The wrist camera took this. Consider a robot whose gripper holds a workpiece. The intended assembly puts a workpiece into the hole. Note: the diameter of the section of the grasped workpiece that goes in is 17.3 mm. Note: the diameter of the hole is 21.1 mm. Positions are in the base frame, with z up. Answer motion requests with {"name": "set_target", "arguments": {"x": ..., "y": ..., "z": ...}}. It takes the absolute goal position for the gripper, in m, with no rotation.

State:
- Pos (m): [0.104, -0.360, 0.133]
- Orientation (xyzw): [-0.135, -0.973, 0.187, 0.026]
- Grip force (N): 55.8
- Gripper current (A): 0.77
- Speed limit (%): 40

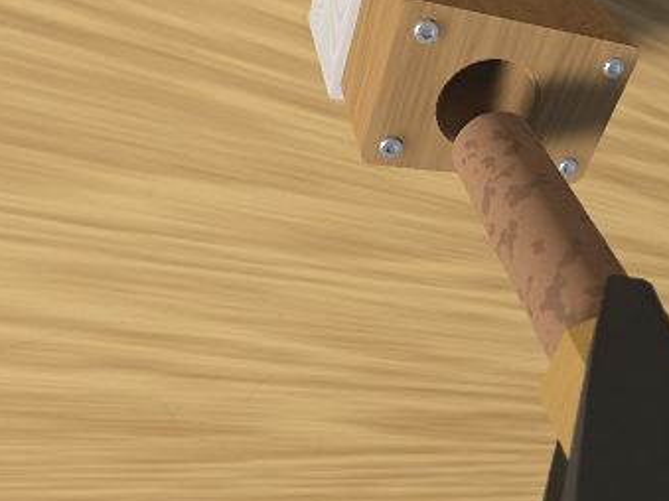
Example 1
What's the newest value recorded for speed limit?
40%

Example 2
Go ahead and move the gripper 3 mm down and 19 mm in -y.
{"name": "set_target", "arguments": {"x": 0.104, "y": -0.379, "z": 0.130}}

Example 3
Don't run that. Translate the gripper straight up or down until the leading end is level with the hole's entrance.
{"name": "set_target", "arguments": {"x": 0.104, "y": -0.360, "z": 0.121}}
